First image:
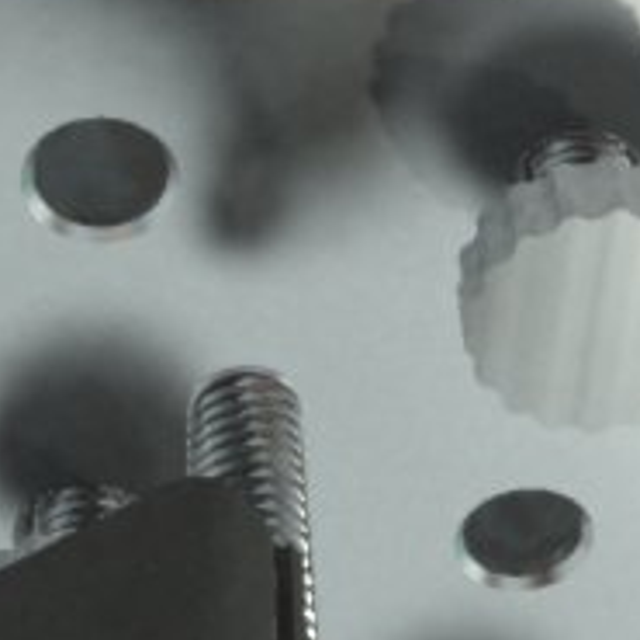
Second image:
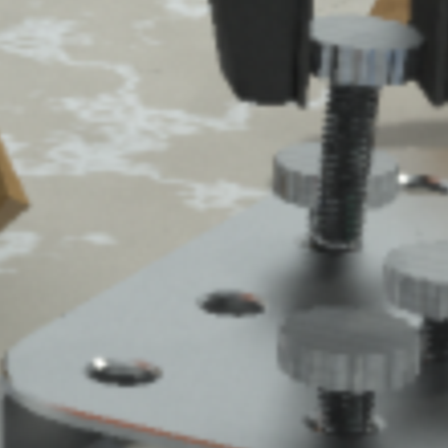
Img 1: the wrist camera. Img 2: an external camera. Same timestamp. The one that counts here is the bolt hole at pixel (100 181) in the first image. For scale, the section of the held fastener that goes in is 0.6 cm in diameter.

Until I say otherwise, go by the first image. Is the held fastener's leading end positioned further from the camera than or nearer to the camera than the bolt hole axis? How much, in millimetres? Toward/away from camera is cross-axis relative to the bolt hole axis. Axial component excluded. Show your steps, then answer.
The first image: tip at [244, 404], bolt hole at [100, 181]
The second image: tip at [337, 239], bolt hole at [232, 303]
Let g be the gap along the axis, d the offset away from the first image's camera, and s the offset to the right in the first image
s ≈ 7.9 mm
In the first image it looks 10.8 mm out along the axis: 0.64 g + 0.77 d - 0.04 s = 10.8
In the second image it looks 7.7 mm out along the axis: 0.94 g - 0.14 d + 0.31 s = 7.7
Solving: g = 6.9 mm, d = 8.7 mm
So: 8.7 mm further
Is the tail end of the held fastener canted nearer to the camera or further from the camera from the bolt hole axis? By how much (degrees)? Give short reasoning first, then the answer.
If it were straight, the held fastener would be seen about 45° from end-on
It's seen about 47° from end-on
Its tail end leans 47 - 45 = 2° further from the camera, so its tip points nearer to the camera
So: 2° further
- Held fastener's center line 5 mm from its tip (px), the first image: [247, 481]
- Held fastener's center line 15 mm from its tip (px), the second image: [351, 109]
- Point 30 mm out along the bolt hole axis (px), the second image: [246, 41]
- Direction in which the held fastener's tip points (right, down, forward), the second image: [-0.08, 0.93, 0.35]
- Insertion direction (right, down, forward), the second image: [-0.03, 0.93, 0.36]
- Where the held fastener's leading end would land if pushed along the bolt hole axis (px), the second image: [333, 298]
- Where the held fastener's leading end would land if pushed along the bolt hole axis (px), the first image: [243, 309]
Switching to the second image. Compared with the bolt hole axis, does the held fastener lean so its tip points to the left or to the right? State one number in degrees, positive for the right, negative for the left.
-3
